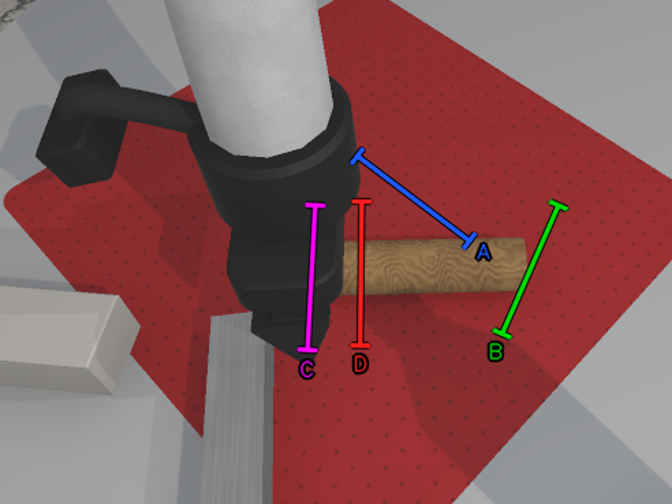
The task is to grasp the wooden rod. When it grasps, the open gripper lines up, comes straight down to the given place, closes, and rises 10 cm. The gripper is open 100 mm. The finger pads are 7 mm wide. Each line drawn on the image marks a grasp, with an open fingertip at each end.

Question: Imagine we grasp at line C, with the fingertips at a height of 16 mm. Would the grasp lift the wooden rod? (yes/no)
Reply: yes
